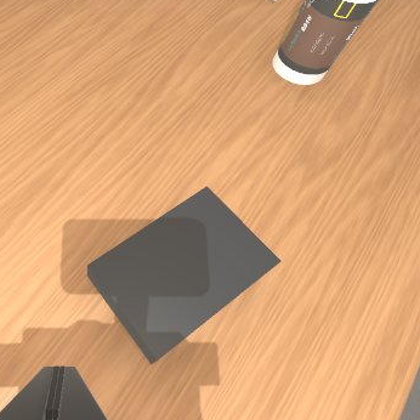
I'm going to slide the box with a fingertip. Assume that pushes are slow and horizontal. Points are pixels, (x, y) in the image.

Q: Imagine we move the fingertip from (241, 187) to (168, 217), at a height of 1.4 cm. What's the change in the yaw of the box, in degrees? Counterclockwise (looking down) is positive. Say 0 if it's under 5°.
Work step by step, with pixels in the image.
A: In the image, it goes mostly left.
The center of mass is at (181, 268).
The push's line passes above the center of mass.
Pushing left, above the center of mass, turns it counterclockwise.
Answer: 26
